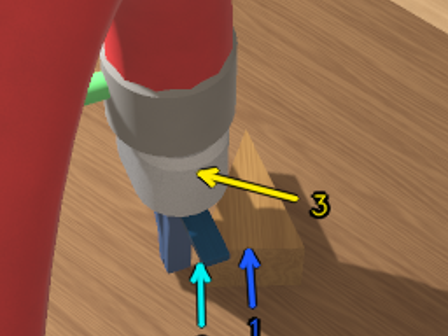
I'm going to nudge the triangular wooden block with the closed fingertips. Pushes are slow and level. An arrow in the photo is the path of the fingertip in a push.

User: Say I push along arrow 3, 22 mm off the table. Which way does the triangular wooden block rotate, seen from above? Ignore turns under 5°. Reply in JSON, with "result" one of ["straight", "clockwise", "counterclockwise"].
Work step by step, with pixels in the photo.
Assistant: The push goes from (295, 198) to (200, 173).
In the photo, it goes mostly left.
The center of mass is at (249, 227).
The push's line passes above the center of mass.
Pushing left, above the center of mass, turns it counterclockwise.
Answer: {"result": "counterclockwise"}
